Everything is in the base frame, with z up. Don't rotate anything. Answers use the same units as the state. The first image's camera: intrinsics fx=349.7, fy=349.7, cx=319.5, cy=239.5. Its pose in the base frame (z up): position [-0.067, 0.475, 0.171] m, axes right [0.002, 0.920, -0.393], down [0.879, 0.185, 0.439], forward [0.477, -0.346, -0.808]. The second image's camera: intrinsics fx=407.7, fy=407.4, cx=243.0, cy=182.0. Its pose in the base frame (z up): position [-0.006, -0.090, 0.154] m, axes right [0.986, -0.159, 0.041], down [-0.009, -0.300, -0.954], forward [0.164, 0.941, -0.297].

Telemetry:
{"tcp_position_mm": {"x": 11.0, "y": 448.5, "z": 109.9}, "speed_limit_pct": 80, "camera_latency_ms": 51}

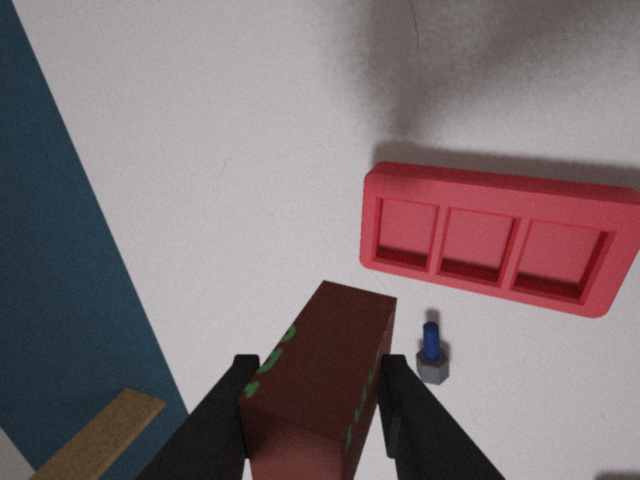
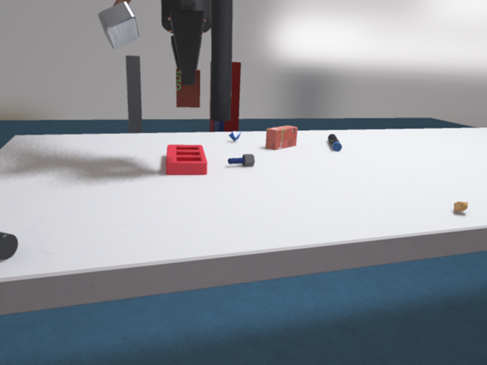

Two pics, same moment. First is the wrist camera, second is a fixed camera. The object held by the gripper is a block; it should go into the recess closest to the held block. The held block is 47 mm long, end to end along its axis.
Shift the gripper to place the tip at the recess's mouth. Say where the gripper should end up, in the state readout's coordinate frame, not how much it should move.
{"x": 12.0, "y": 449.2, "z": 39.8}
